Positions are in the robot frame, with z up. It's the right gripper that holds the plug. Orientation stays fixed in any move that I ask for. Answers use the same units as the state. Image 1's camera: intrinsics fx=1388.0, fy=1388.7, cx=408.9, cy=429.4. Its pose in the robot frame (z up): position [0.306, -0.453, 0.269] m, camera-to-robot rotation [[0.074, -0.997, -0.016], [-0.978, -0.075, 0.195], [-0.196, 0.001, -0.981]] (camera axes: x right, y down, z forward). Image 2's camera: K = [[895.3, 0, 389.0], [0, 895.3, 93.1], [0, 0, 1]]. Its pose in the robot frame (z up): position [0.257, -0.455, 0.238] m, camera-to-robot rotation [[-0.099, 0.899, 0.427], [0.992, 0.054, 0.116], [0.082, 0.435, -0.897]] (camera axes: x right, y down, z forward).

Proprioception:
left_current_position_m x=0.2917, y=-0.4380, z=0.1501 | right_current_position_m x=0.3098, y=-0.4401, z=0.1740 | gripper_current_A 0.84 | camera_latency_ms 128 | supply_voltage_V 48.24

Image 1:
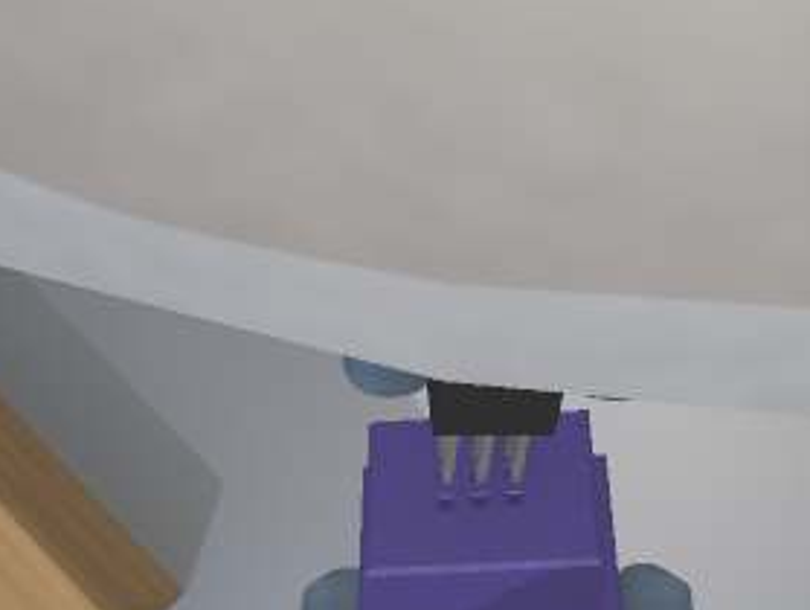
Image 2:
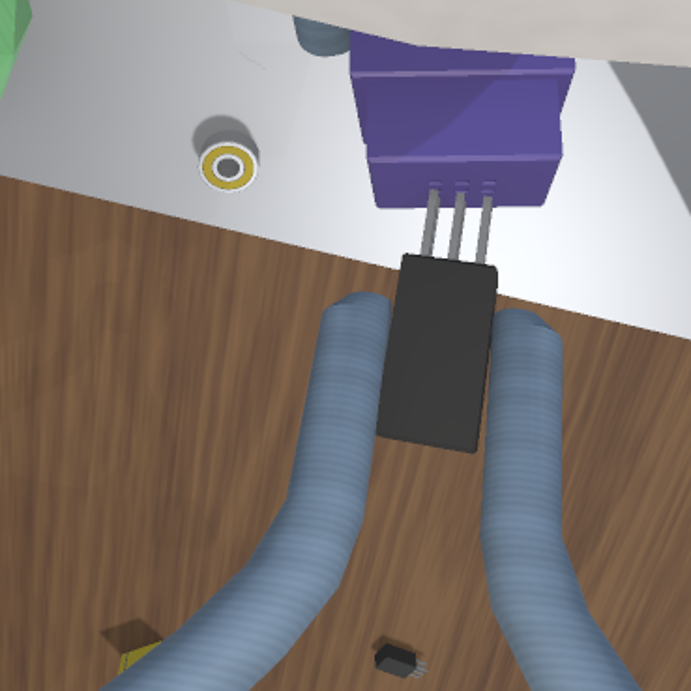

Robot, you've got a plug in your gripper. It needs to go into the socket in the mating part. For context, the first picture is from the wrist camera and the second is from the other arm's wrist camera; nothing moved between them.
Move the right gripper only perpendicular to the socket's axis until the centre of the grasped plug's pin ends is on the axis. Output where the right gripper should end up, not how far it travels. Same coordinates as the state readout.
x=0.3087, y=-0.4404, z=0.1749
